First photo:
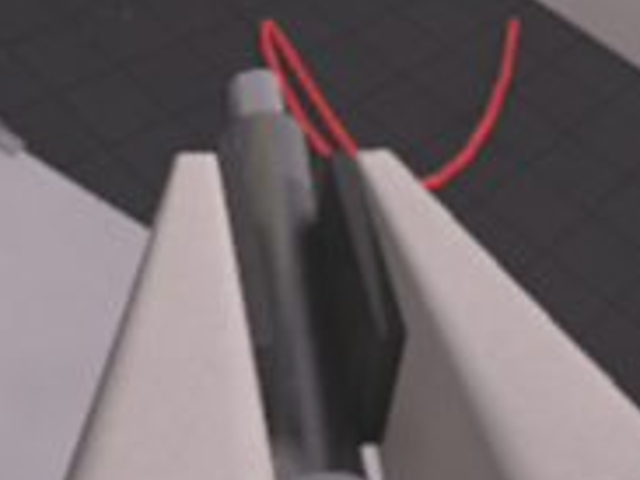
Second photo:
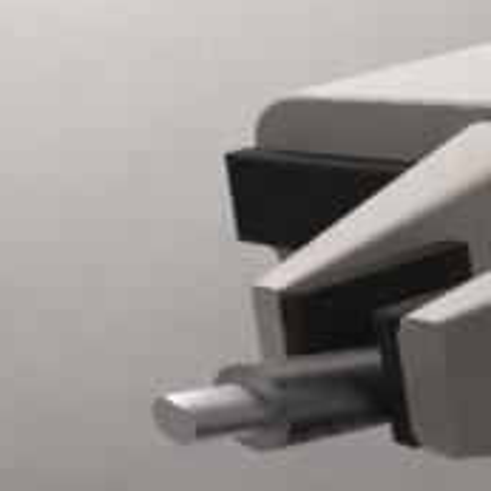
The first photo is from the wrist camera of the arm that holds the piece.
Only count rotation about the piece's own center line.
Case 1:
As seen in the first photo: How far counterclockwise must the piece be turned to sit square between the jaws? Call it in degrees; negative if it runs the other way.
-16
